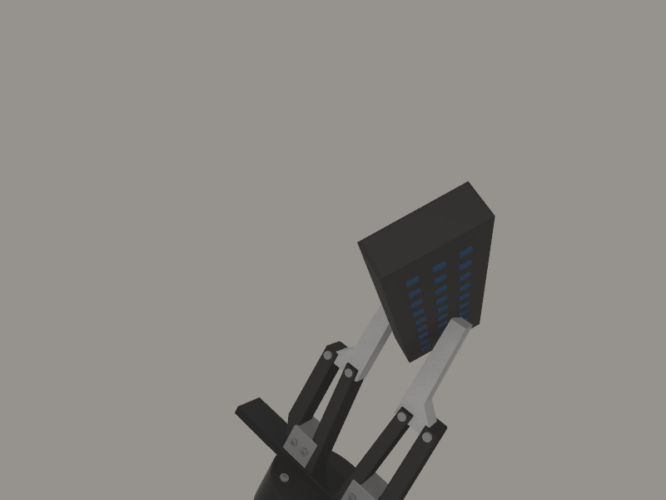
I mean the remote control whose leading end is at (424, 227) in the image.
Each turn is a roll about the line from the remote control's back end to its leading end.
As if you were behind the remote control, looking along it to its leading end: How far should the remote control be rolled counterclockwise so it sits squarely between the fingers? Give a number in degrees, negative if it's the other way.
-23

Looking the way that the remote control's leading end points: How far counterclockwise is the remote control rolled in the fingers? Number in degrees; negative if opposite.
23

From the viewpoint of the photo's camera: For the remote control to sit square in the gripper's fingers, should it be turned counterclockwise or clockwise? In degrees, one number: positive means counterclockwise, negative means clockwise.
23

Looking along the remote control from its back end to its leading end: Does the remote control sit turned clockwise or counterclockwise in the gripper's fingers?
counterclockwise
